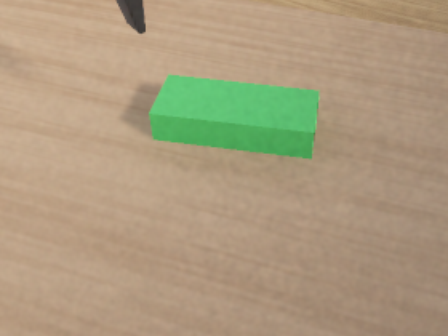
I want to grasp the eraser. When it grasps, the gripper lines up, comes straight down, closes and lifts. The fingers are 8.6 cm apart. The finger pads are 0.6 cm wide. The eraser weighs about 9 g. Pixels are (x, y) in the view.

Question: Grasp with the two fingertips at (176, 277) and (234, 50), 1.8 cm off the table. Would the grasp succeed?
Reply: No
